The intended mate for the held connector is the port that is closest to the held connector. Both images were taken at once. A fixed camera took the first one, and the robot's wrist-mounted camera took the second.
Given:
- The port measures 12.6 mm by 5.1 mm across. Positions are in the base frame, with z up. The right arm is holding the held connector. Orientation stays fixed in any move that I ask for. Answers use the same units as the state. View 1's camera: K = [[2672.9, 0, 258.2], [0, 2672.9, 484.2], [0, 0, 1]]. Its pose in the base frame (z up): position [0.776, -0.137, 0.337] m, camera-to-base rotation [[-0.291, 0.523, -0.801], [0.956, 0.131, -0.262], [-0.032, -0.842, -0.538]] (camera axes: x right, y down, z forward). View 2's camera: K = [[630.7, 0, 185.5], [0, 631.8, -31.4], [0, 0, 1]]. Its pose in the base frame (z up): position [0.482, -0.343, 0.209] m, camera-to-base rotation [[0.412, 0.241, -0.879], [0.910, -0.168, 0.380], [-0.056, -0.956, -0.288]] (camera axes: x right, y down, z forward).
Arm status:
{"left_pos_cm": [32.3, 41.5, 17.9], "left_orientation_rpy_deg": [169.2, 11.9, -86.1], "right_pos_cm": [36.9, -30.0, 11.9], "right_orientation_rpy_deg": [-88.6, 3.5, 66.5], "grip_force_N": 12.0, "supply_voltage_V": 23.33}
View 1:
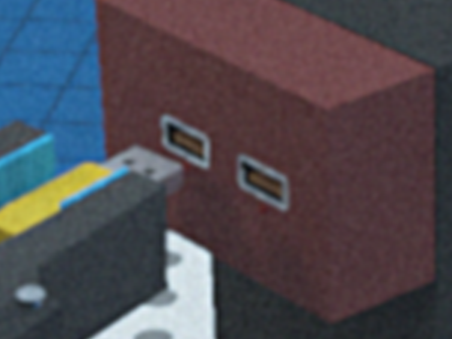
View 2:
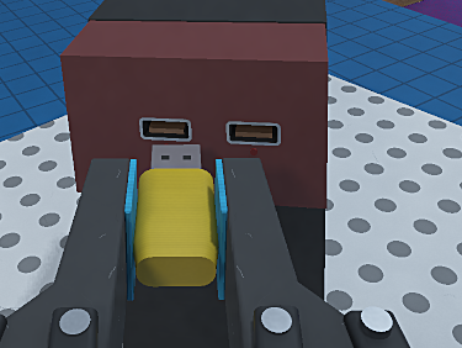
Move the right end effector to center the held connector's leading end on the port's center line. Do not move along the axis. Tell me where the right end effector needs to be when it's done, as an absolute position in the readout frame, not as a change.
[36.6, -30.4, 11.9]
